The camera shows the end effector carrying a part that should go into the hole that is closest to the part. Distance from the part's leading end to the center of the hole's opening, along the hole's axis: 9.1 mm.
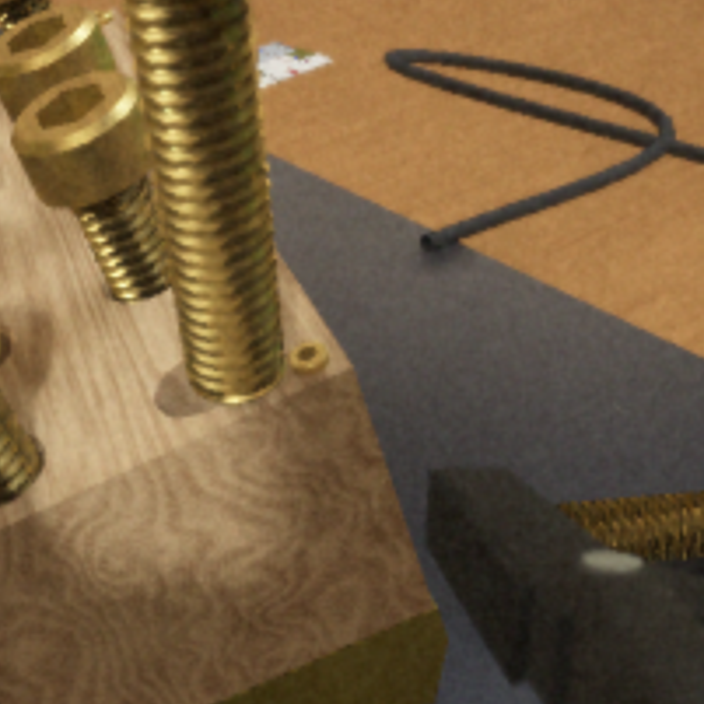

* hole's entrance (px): (195, 379)
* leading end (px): (236, 372)
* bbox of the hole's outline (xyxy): [152, 347, 240, 412]
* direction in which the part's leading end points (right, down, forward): [0.18, 0.67, 0.72]
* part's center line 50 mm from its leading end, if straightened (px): (118, 94)
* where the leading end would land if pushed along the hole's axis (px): (253, 413)
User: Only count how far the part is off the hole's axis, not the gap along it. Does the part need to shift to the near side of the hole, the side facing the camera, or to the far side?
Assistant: far
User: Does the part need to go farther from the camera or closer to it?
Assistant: Farther from the camera, by 15 mm.
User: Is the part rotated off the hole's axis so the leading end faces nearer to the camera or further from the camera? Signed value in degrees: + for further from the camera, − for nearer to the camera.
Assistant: 6
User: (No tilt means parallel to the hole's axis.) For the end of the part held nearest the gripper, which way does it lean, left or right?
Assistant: right
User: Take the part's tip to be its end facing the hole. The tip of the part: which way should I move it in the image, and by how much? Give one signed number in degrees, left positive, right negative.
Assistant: -11°
